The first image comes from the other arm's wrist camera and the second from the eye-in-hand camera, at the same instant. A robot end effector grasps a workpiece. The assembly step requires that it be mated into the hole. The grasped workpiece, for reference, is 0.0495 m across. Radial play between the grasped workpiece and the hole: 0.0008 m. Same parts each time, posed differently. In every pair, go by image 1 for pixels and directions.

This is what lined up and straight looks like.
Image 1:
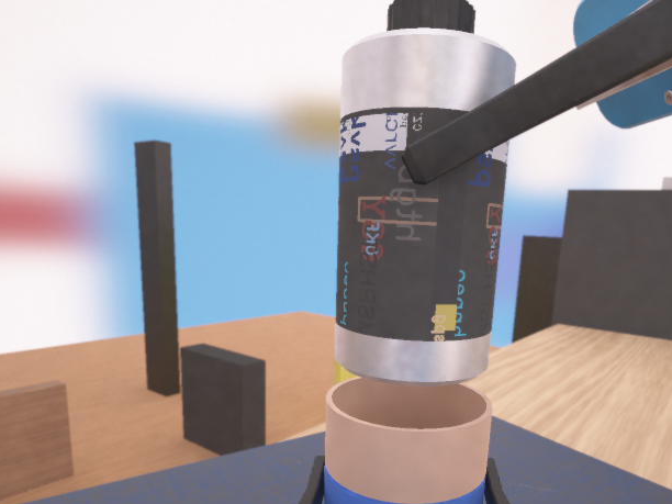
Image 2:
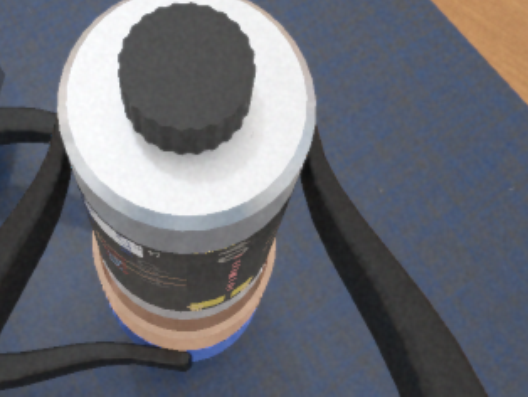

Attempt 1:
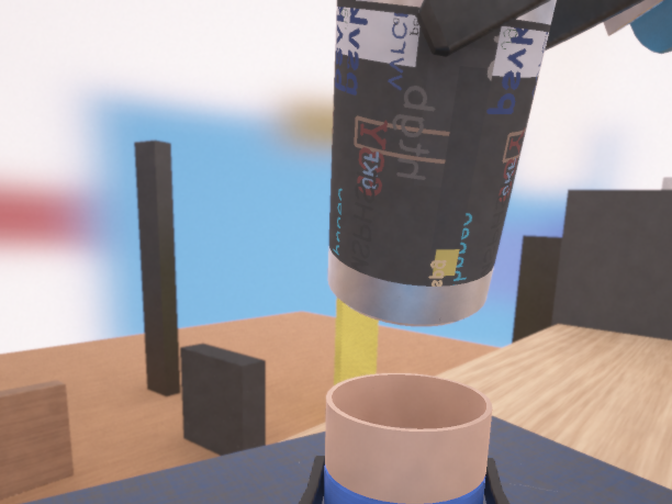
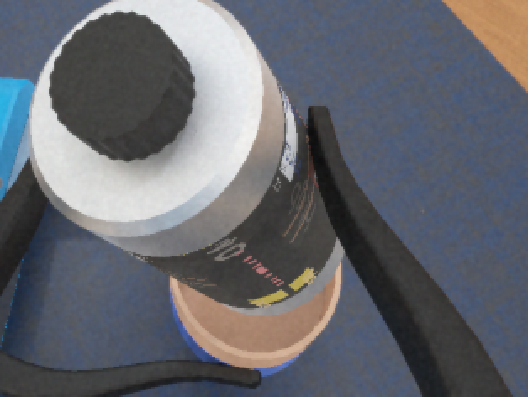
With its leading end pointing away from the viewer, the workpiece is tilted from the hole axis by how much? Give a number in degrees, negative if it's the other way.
+20
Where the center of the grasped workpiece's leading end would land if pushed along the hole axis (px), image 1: (400, 398)
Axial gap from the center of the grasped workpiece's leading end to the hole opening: 37 mm

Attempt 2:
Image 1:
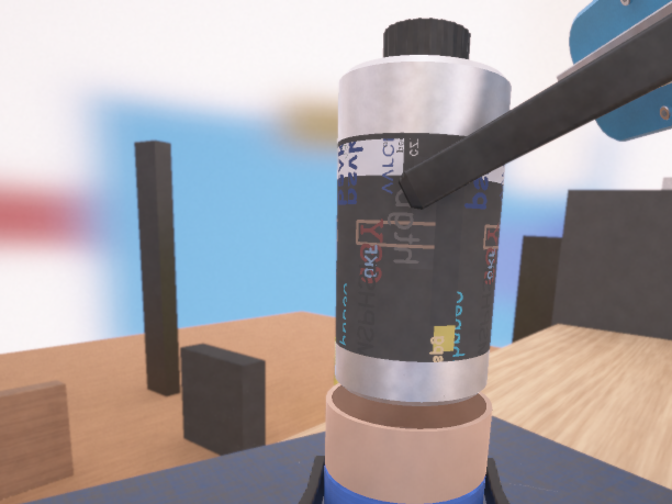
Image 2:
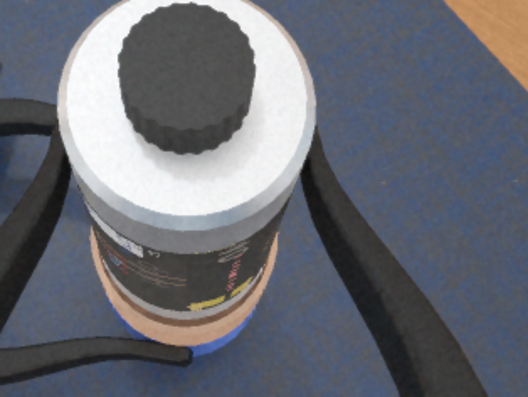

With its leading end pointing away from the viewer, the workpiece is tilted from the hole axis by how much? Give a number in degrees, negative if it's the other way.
0
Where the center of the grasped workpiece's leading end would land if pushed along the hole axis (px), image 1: (409, 397)
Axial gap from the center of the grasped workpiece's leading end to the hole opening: 6 mm

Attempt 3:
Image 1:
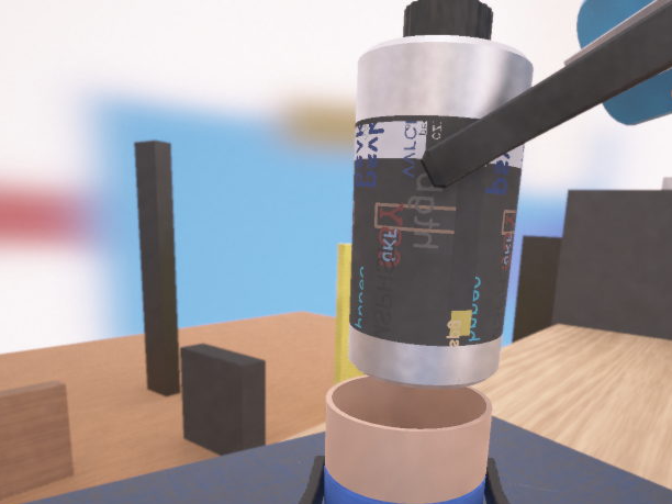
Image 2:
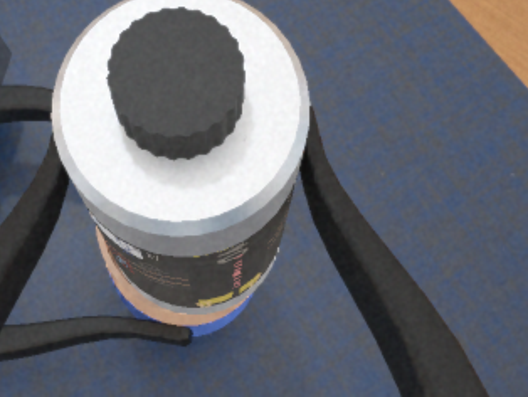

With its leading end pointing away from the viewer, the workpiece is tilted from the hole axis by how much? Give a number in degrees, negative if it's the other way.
+3
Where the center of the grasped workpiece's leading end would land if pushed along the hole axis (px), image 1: (420, 395)
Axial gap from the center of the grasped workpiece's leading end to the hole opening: 11 mm

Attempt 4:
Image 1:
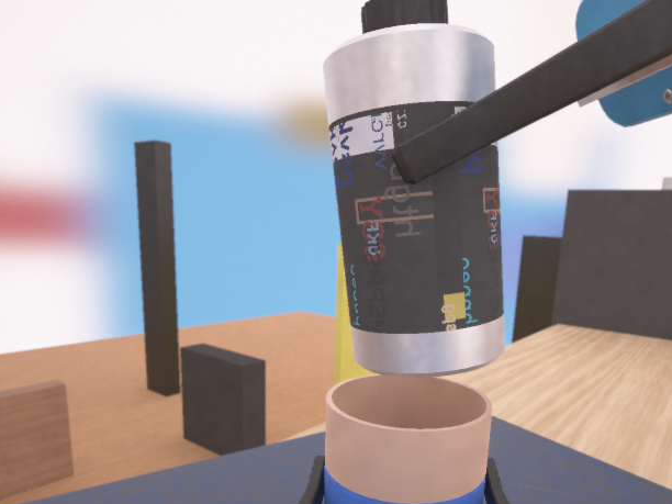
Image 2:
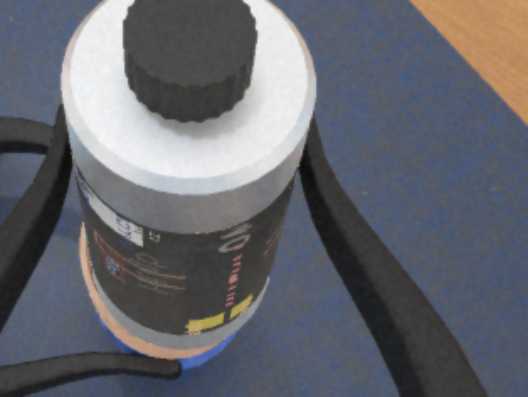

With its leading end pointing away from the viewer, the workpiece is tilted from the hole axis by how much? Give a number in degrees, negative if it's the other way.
+1
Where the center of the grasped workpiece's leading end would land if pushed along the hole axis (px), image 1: (426, 395)
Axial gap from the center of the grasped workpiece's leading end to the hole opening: 14 mm

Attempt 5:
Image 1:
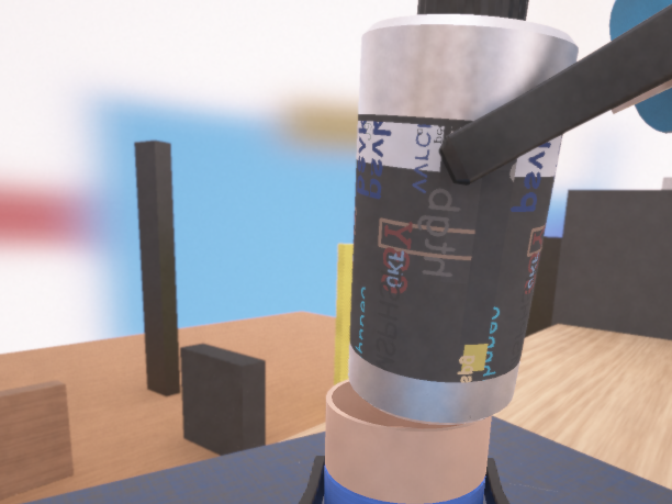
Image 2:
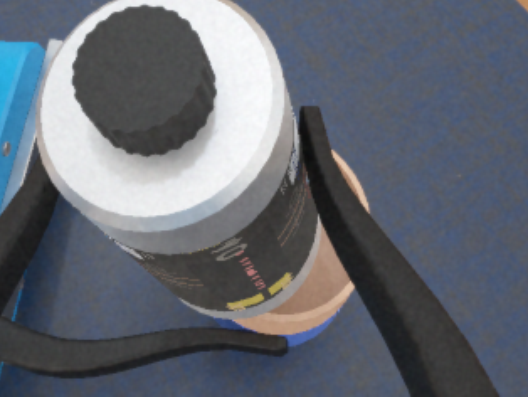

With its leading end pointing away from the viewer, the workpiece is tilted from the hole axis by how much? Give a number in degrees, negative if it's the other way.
+10
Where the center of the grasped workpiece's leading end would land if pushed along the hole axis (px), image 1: (428, 412)
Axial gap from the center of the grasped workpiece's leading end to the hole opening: 10 mm
